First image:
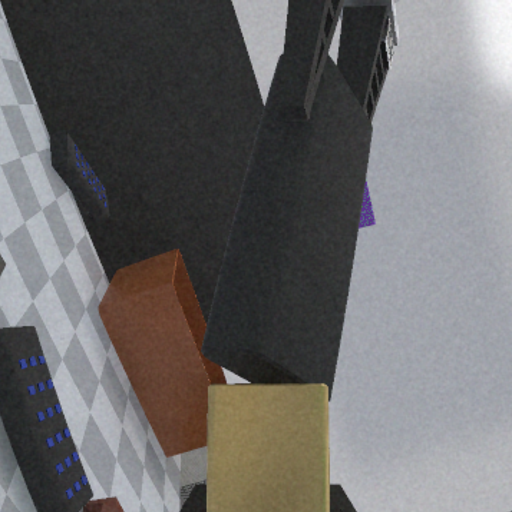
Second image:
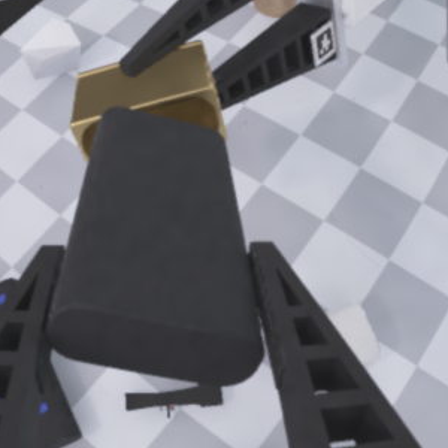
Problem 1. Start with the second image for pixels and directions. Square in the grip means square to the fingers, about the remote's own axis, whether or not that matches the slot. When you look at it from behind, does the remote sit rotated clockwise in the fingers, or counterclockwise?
clockwise

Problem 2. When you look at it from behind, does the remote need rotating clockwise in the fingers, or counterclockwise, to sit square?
counterclockwise

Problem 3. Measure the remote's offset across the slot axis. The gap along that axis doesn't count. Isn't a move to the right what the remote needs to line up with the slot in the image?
No

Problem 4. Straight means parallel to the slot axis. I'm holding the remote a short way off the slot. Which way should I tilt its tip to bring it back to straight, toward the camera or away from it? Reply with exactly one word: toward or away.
toward

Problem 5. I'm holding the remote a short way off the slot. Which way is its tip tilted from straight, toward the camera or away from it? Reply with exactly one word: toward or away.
away

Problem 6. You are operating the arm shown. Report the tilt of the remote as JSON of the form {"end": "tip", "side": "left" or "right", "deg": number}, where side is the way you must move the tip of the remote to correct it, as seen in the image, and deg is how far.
{"end": "tip", "side": "left", "deg": 3}

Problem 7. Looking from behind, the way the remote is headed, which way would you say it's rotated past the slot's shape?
Clockwise.

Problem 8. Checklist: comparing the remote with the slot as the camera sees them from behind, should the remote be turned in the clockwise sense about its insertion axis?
No

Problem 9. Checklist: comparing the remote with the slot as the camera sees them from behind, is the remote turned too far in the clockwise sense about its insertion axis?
Yes

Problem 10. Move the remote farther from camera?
Yes
